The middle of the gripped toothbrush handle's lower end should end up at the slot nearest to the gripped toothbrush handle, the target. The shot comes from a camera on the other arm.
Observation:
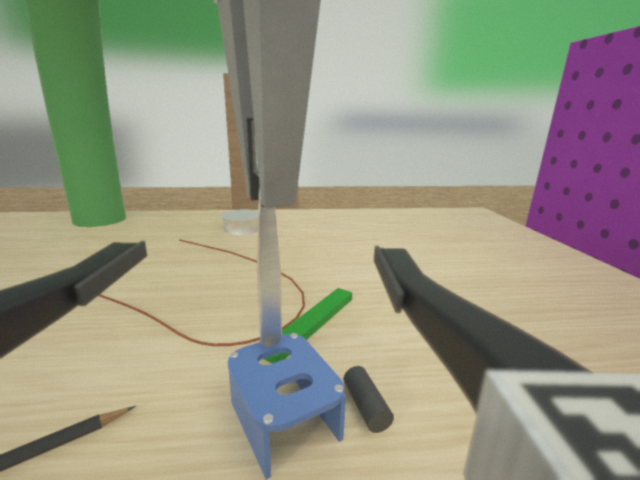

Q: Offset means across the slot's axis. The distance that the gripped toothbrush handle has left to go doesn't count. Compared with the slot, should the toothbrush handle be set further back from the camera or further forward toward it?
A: Further forward
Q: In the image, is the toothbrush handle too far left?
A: Yes
